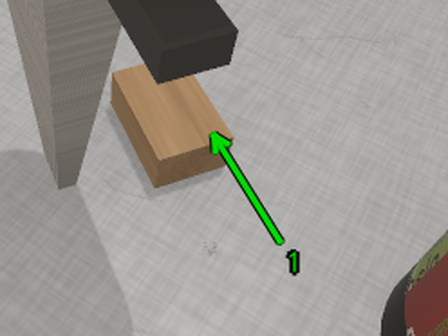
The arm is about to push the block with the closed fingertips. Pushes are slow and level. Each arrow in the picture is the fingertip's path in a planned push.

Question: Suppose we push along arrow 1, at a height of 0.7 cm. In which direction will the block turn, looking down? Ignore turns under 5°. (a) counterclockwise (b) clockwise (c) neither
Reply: a
